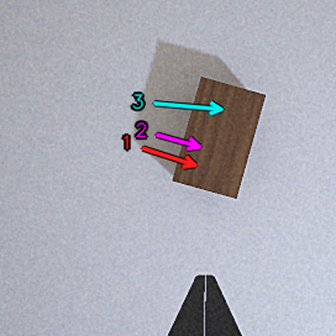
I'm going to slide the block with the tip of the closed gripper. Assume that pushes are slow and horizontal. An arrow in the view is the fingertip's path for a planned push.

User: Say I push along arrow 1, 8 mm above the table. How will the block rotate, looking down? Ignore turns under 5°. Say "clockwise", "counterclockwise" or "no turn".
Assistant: counterclockwise
